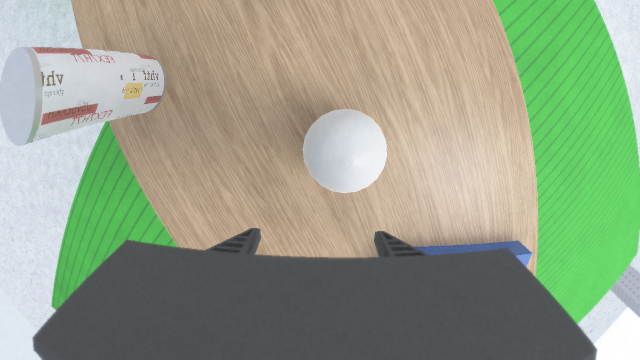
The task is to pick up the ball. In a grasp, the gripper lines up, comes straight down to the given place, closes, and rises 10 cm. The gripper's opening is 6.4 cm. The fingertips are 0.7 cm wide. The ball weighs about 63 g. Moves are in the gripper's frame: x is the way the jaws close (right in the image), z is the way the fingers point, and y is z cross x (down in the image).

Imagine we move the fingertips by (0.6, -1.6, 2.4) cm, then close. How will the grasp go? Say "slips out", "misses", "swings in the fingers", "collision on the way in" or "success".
misses

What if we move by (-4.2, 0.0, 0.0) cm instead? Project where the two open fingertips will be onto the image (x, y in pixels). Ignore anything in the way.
(194, 228) and (300, 235)

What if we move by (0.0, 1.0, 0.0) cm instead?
(262, 248) and (372, 250)
